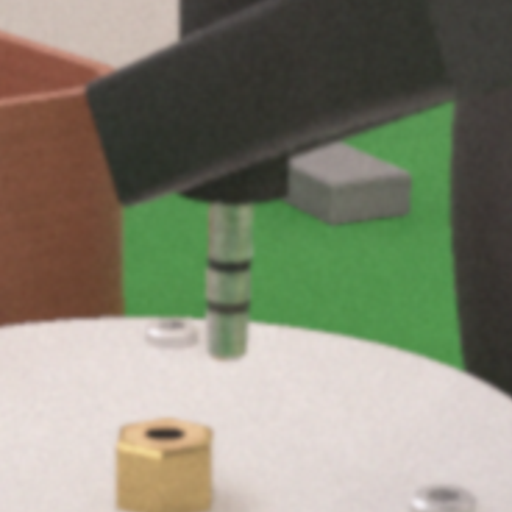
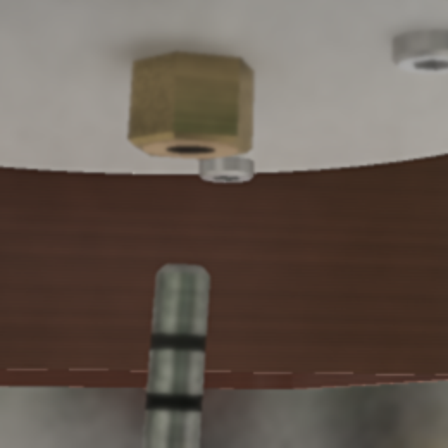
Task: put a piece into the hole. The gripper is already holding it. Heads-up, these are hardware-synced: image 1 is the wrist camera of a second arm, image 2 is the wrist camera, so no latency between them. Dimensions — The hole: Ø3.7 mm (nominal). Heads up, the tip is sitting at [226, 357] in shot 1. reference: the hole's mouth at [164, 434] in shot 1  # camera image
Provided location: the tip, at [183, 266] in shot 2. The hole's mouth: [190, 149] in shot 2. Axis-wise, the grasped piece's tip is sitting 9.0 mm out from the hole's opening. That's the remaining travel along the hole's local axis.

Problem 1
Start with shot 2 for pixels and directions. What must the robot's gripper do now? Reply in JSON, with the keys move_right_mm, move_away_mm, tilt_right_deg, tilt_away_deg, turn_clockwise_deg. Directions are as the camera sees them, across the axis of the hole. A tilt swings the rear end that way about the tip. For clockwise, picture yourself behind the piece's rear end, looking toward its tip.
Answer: {"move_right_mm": 0.1, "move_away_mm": 7.8, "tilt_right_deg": 2, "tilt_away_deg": 0, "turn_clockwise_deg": 0}
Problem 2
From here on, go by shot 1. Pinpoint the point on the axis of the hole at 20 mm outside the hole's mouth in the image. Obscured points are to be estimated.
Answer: [164, 210]
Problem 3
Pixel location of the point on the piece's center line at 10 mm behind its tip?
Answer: [230, 240]
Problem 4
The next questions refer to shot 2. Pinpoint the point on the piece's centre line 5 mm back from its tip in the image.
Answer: [177, 348]
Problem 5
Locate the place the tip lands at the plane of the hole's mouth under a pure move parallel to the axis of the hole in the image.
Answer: [190, 128]
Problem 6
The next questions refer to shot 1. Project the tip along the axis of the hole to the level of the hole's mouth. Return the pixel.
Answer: [225, 458]
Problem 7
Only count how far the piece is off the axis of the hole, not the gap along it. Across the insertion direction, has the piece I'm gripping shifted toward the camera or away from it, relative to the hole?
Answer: It has shifted toward the camera.
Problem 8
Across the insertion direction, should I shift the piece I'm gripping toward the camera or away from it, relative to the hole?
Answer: I should shift it away from the camera.
